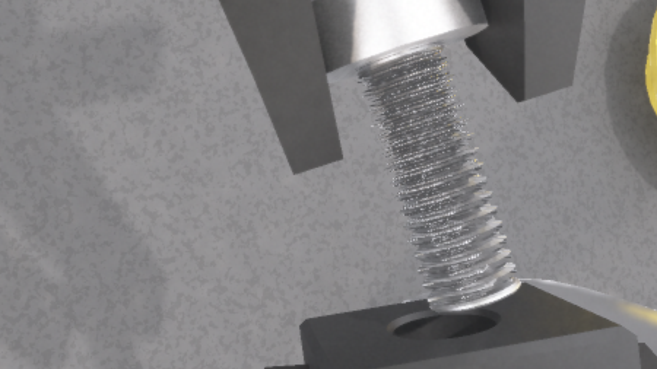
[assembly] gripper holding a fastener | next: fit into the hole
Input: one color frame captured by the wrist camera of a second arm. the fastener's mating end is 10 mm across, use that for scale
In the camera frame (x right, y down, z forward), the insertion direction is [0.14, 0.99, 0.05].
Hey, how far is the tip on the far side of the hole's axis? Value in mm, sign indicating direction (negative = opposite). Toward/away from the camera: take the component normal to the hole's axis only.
-3

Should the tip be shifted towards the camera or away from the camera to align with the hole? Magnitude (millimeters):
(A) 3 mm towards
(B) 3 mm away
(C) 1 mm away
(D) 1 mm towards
B

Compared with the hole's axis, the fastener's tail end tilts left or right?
Left

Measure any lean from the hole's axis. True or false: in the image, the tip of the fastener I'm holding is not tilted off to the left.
True
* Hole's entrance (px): (443, 322)
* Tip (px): (475, 297)
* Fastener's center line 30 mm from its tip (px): (387, 22)
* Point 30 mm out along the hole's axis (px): (407, 47)
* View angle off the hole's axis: 75 degrees
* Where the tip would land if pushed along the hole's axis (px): (479, 326)
